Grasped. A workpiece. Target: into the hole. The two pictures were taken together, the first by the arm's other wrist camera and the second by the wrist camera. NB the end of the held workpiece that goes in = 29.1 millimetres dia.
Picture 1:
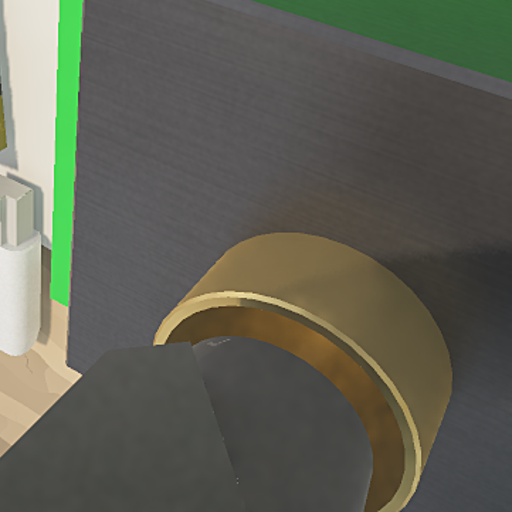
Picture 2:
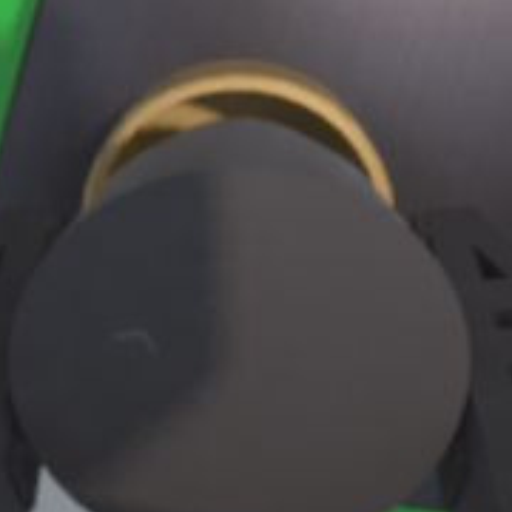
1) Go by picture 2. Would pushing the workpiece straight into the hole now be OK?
Yes. It's lined up and straight, so slide it straight in.
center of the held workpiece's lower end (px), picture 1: [266, 427]
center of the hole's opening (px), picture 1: [272, 418]
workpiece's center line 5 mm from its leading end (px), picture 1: [246, 459]
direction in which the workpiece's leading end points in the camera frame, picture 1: [0.51, -0.42, 0.75]
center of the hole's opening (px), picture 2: [238, 227]
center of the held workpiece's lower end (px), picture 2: [238, 230]
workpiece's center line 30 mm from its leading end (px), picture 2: [239, 352]
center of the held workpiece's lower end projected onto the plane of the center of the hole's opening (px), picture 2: [238, 226]
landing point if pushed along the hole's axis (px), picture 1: [271, 418]

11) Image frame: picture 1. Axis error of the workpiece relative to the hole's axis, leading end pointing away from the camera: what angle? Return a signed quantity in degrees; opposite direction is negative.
0
